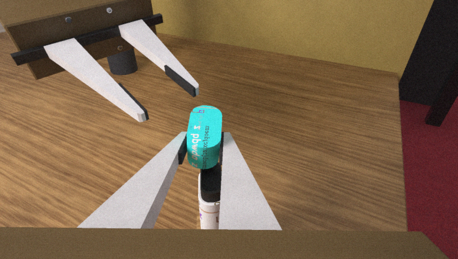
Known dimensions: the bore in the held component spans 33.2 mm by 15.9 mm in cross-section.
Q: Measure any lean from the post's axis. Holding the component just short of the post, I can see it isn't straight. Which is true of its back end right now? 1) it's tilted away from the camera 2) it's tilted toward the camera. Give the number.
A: 2
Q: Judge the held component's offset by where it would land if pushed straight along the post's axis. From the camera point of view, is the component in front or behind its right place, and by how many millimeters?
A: Behind, 6.9 mm
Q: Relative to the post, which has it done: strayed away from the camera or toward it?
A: away
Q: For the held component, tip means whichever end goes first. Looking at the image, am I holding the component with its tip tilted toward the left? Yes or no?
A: Yes
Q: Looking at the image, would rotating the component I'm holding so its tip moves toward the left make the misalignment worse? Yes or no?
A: Yes
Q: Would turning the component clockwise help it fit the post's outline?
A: No.
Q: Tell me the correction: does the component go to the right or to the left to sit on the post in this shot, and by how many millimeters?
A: To the right, 3.8 millimeters
